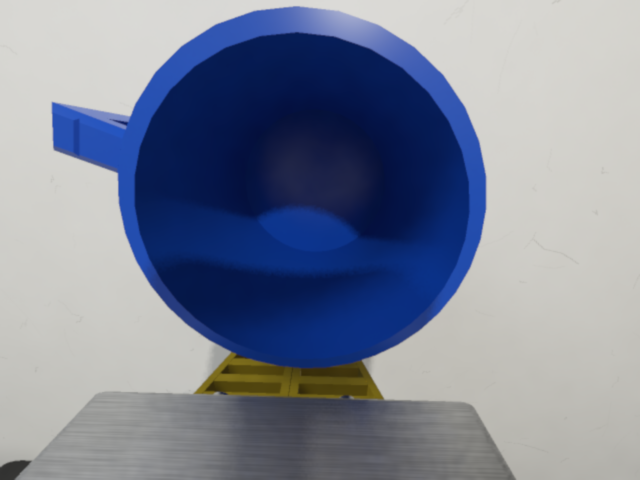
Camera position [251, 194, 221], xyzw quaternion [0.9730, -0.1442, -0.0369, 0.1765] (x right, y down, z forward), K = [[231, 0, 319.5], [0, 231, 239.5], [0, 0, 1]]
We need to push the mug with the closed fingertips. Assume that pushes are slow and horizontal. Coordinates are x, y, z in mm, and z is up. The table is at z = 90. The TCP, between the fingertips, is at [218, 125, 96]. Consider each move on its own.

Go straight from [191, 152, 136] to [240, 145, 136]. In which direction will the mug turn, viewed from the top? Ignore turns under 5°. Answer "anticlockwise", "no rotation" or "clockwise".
anticlockwise

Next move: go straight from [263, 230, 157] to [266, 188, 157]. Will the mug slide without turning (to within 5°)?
No

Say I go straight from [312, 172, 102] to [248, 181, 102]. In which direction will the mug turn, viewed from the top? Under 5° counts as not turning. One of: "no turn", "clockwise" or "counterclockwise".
no turn
